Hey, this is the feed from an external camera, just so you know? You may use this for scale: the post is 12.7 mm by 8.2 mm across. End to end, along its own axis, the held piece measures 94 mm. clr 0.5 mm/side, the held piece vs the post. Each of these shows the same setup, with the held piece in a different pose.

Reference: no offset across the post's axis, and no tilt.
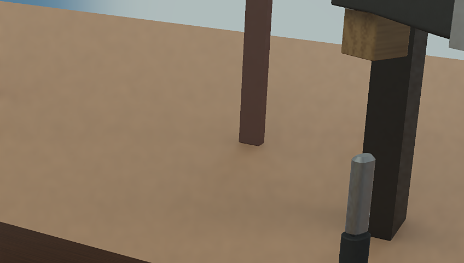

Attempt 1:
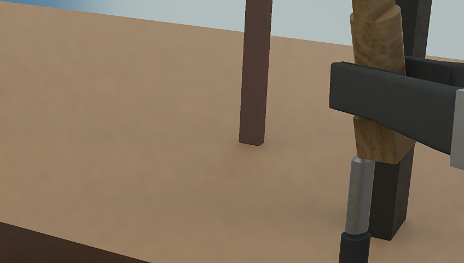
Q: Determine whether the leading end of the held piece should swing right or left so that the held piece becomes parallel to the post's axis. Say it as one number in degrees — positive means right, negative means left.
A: -10.2

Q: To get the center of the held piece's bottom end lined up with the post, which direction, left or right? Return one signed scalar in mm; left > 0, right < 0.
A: +11

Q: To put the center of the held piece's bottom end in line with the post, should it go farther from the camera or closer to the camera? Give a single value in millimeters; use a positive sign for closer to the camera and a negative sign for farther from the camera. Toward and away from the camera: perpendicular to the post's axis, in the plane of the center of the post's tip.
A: -9
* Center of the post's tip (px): [364, 155]
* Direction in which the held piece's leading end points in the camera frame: [0.17, 0.88, 0.44]

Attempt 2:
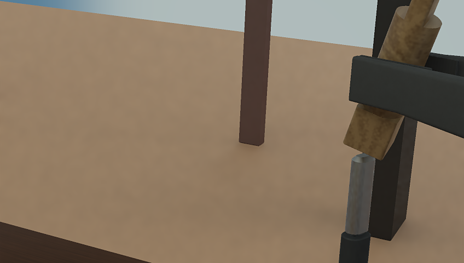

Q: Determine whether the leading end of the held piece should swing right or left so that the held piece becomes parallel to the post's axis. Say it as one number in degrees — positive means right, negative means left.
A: +14.1

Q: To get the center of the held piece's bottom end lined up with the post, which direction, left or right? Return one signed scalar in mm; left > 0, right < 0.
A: +2

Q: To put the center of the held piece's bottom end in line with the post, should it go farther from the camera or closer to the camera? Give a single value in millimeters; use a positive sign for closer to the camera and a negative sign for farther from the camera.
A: +2
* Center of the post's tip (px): [364, 155]
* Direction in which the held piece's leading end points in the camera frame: [-0.25, 0.83, 0.49]

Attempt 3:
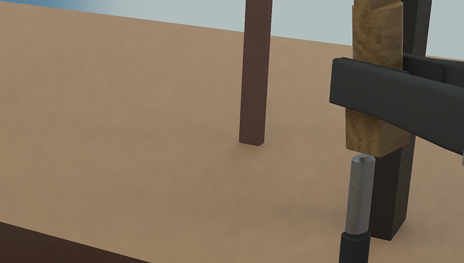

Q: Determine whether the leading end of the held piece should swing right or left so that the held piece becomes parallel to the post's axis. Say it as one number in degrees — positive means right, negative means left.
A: -5.7

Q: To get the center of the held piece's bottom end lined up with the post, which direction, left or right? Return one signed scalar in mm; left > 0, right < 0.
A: +6

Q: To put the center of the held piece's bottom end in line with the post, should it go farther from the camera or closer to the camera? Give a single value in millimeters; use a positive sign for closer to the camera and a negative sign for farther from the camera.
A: -6
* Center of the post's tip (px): [364, 155]
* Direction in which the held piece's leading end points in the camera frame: [0.07, 0.94, 0.34]

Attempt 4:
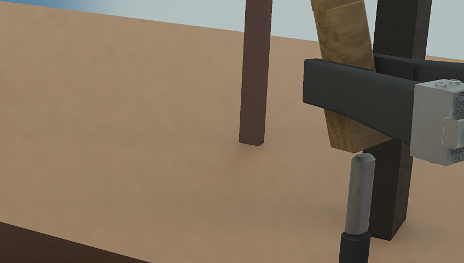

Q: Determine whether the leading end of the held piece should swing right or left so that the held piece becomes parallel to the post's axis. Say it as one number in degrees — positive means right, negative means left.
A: -14.7

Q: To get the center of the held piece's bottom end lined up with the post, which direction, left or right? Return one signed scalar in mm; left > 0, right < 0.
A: -1

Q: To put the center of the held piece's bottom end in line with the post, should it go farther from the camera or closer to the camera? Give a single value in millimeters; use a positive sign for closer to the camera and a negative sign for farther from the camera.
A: -1
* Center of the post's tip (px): [364, 155]
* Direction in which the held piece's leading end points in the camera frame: [0.21, 0.95, 0.24]

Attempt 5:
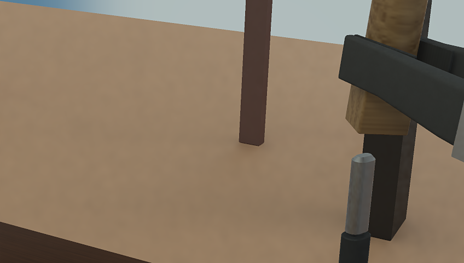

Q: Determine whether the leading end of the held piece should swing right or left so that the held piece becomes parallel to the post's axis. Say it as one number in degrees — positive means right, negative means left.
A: +4.5

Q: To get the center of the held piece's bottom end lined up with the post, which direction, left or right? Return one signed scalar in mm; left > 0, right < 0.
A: +4

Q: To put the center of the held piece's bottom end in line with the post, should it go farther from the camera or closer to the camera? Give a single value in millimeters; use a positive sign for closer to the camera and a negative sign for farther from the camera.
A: -3
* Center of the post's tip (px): [364, 155]
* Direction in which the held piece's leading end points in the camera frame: [-0.11, 0.93, 0.36]

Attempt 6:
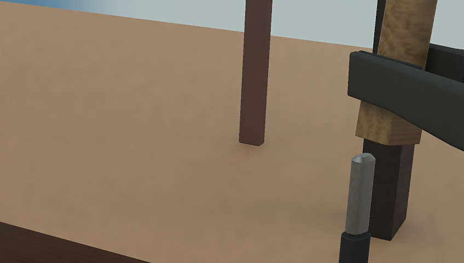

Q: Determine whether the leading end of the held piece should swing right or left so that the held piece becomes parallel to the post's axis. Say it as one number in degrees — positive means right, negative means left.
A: +3.8

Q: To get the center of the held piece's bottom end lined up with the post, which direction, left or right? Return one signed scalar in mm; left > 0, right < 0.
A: +10

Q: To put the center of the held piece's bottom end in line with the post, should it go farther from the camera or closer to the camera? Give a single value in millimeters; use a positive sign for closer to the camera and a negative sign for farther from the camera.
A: -7
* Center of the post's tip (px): [364, 155]
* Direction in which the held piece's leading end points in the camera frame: [-0.13, 0.97, 0.19]

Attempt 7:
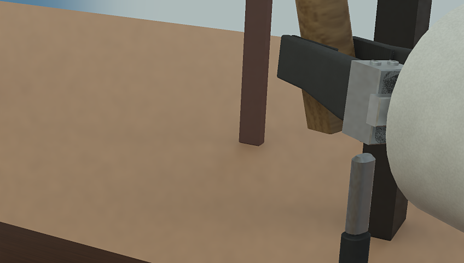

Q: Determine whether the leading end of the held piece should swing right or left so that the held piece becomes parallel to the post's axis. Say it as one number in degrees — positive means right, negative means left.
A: -12.8

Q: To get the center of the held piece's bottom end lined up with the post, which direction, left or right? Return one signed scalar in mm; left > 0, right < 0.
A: -13
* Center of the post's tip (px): [364, 155]
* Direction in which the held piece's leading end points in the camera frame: [0.17, 0.95, 0.25]
